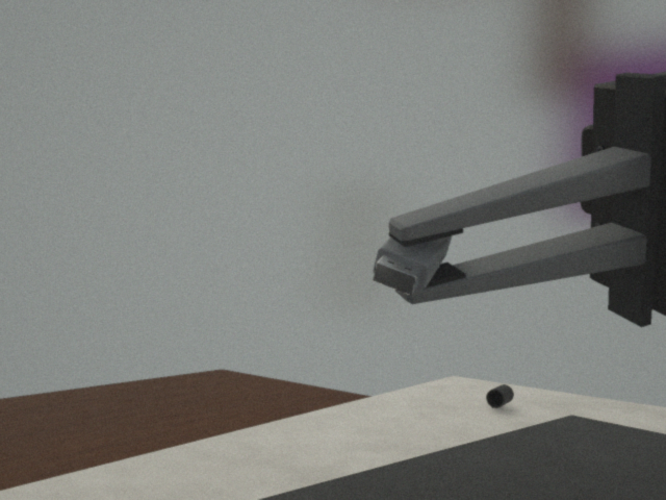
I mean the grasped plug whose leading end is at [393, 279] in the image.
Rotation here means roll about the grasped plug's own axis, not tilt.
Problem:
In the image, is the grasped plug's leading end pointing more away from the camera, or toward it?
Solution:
Toward
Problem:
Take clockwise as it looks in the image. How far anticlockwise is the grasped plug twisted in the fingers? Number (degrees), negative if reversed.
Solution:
-19
